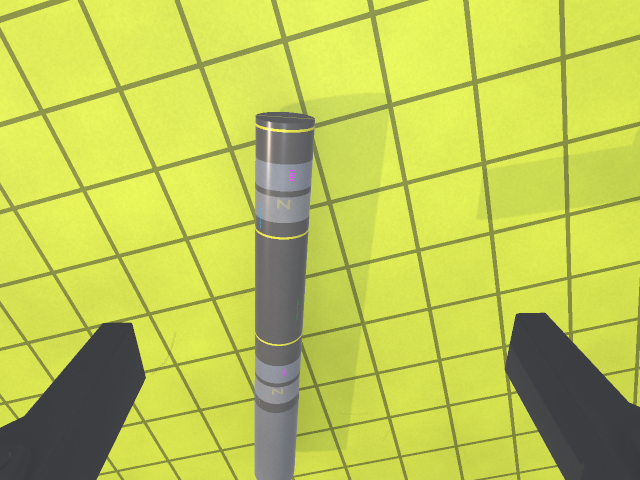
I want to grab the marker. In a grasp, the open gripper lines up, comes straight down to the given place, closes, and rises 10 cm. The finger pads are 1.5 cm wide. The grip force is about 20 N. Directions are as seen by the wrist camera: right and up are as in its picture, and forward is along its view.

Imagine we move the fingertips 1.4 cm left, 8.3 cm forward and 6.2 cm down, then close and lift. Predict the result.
It's held firmly, and lifts cleanly.

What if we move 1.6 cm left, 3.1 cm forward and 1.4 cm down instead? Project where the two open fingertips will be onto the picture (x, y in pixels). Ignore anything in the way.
[128, 372] and [406, 365]
